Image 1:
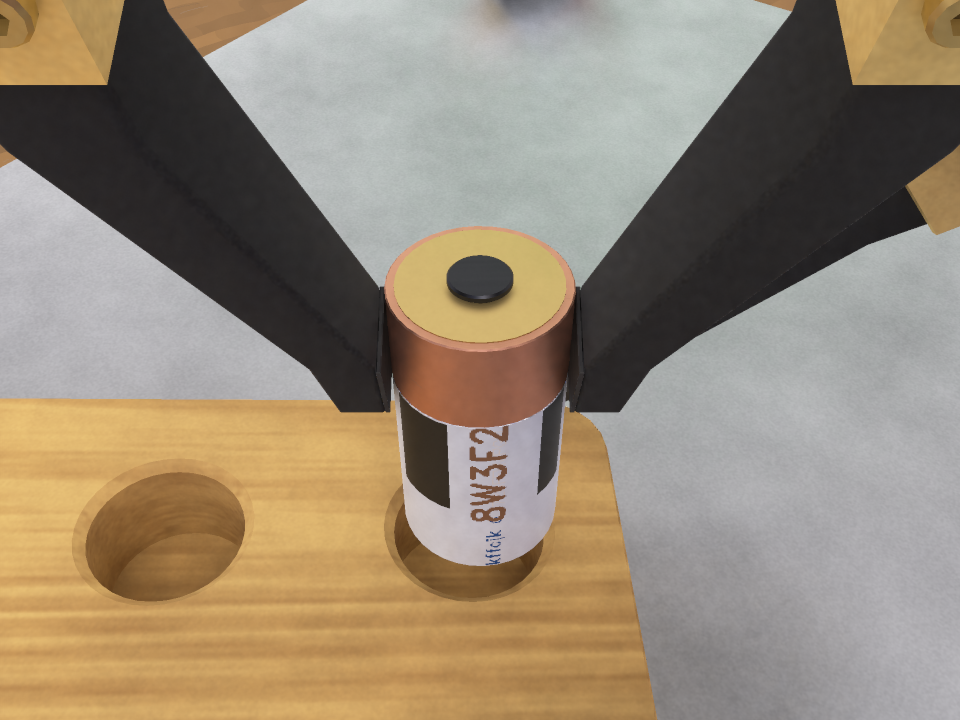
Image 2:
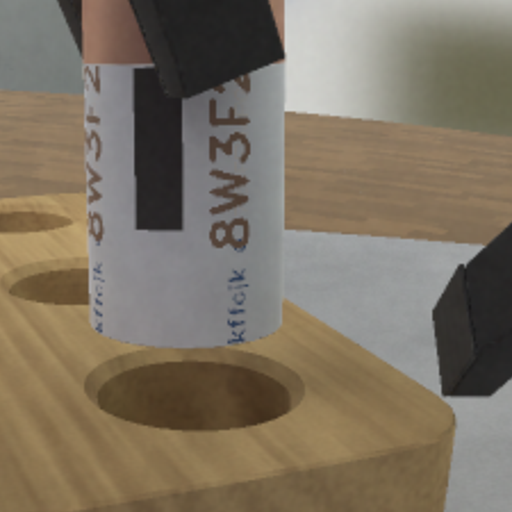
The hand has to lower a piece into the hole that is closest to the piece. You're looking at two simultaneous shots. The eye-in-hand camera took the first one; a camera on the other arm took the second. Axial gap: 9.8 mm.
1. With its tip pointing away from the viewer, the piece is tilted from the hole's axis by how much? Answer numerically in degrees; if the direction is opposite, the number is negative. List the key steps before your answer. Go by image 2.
Tip at (186, 322)
20 mm back along its center line: (185, 175)
If it were straight, that would be at (188, 177)
The difference has a component of 1.7 px away from the viewer
At about 1.45 px/mm, that's 1.7 / 1.45 = 1.2 mm
Its back end leans asin(1.2 / 20) = 3° that way, so its tip points toward the viewer
Answer: -3

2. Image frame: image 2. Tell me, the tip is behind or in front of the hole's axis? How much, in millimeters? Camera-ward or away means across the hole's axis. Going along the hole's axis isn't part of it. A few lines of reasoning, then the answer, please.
Image 2: tip at (186, 322), hole at (194, 384)
Image 1: tip at (479, 502), hole at (469, 525)
Let g be the gap along the axis, d the offset away from image 2's camera, and s the offset to the right in image 2
s ≈ -1.3 mm
In image 2 it looks 8.3 mm out along the axis: 0.92 g + 0.38 d = 8.3
In image 1 it looks 1.4 mm across the axis (right is positive): -0.96 d + 0.27 s = 1.4
Solving: g = 9.8 mm, d = -1.8 mm
Answer: 1.8 mm in front

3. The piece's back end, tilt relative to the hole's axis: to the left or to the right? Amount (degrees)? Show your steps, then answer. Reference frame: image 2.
Tip at (186, 322)
20 mm back along its center line: (185, 175)
If it were straight, that would be at (188, 177)
The difference has a component of 3.2 px to the left
At about 7.67 px/mm, that's 3.2 / 7.67 = 0.4 mm
Its back end leans asin(0.4 / 20) = 1° that way, so its tip points to the right
Answer: 1° left
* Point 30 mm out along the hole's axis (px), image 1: (480, 417)
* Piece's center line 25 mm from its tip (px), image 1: (479, 405)
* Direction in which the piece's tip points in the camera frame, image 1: [0.00, 0.70, 0.71]
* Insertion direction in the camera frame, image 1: [-0.06, 0.70, 0.71]
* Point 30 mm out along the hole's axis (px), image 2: (198, 172)
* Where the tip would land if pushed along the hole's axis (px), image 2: (184, 388)
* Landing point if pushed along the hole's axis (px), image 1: (476, 534)

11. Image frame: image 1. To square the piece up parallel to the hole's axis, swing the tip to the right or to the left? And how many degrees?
4° left

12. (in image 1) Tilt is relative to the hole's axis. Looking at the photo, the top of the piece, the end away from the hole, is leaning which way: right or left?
left

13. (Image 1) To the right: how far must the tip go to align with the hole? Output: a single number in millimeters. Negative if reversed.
-1.4
